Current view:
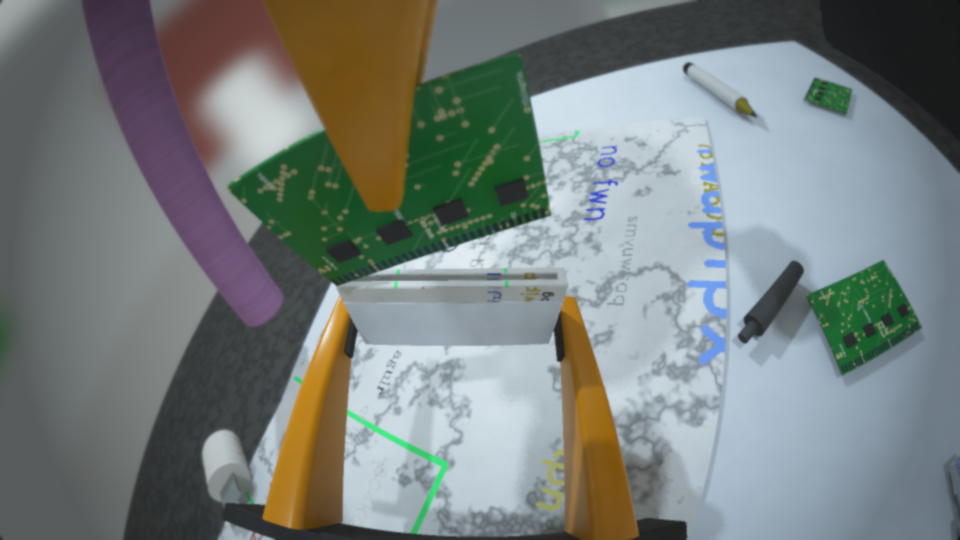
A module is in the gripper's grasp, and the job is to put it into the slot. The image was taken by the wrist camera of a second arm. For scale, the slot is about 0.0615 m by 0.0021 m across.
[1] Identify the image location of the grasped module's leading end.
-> (435, 250)

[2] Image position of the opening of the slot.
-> (449, 277)

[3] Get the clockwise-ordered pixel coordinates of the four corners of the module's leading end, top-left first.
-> (340, 281), (545, 212), (547, 217), (339, 285)

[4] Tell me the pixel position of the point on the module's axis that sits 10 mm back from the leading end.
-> (420, 227)

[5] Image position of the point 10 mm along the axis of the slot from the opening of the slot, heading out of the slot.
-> (446, 252)

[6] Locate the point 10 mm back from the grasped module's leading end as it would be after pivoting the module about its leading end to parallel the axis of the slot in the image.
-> (432, 221)

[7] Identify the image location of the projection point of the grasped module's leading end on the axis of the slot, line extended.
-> (446, 250)

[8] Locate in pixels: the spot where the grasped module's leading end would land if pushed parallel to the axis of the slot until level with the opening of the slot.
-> (439, 277)

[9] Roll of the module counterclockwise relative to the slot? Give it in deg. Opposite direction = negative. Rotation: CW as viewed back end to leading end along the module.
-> 9

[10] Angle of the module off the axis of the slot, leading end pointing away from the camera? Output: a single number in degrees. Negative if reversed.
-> 8

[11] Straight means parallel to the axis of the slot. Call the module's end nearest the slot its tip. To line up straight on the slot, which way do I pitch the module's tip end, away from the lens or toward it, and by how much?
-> Toward the lens, 8°

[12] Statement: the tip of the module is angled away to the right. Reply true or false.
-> true

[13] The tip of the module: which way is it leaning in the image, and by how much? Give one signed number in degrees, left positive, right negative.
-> -17°

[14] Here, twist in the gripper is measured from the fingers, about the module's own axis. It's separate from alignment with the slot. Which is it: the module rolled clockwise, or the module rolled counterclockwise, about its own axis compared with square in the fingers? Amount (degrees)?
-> 7 deg counterclockwise
